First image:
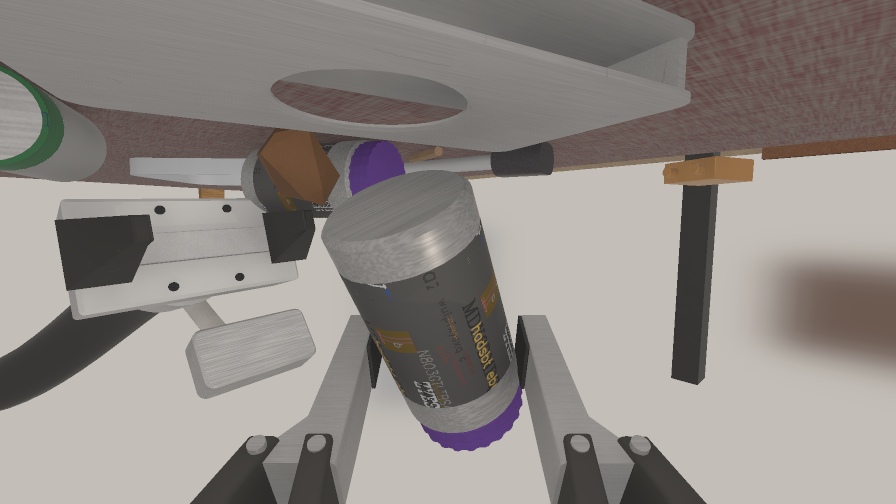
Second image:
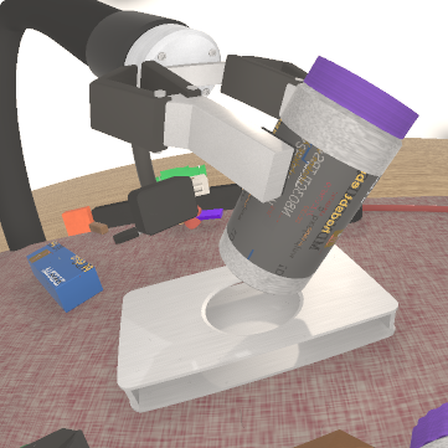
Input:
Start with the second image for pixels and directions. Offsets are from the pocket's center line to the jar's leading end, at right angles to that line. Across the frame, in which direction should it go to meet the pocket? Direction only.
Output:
left

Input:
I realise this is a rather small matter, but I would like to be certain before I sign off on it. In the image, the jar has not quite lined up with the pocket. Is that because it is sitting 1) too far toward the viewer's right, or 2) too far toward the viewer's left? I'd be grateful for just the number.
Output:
1

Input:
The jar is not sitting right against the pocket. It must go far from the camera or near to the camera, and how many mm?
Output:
Far from the camera, by 3.8 mm.

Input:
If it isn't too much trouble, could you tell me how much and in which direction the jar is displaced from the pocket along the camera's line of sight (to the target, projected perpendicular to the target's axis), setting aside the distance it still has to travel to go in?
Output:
3.8 mm toward the camera

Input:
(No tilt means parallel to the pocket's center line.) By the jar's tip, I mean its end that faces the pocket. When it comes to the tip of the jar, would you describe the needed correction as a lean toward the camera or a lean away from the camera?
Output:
Toward

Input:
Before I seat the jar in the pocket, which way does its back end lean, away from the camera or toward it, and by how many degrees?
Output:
Toward the camera, by 11.7 degrees.

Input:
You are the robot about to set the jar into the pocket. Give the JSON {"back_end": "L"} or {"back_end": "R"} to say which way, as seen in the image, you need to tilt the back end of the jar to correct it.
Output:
{"back_end": "L"}

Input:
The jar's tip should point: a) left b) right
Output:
b
